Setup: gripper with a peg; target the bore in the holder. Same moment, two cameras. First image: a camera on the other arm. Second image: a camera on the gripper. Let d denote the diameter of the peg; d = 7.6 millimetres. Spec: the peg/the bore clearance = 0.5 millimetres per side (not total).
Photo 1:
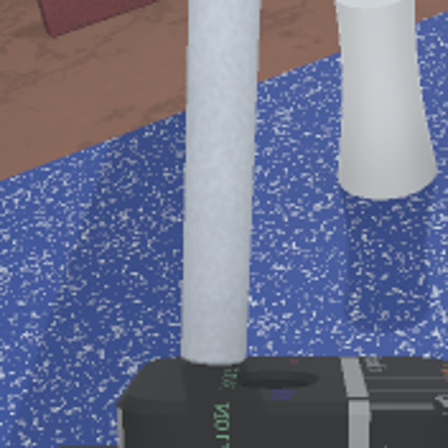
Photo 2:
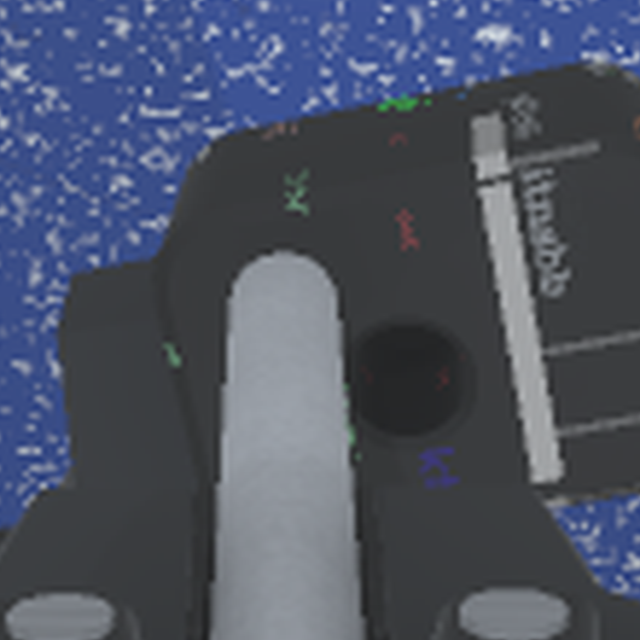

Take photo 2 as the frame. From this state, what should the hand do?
Swing the peg's tail end 3 degrees left, pivoting on its leading end. Shift the peg 0.9 cm right and 0.5 cm away from the camera. Then push it straight in.
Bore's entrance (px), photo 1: (275, 379)
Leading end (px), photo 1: (213, 359)
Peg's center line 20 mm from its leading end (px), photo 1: (219, 179)
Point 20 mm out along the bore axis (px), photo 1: (273, 189)
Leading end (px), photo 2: (283, 304)
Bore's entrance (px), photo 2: (406, 384)
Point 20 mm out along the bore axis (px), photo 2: (404, 485)
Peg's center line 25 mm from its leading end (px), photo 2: (284, 418)
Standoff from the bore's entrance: 0.1 cm
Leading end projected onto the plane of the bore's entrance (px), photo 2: (284, 301)
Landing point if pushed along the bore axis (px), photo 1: (213, 365)

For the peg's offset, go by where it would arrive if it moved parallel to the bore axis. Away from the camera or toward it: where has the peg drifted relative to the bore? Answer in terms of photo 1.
Away from it

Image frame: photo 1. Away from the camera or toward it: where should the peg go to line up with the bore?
Toward it
